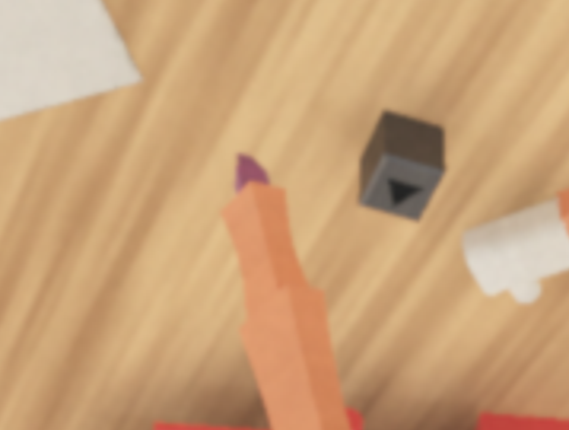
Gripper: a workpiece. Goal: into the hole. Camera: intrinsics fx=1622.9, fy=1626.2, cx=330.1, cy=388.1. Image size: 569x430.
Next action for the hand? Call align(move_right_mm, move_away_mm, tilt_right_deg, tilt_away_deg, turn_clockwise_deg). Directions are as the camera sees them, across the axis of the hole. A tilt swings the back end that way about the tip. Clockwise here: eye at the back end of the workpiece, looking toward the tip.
align(16.7, 6.2, -15, -16, -15)
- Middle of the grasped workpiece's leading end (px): [241, 156]
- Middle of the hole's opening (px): [401, 191]
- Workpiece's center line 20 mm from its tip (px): [284, 325]
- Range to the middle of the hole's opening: 17.3 cm
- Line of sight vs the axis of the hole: 41°
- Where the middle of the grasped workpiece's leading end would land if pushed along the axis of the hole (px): [242, 139]
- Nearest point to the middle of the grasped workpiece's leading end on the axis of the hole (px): [402, 208]
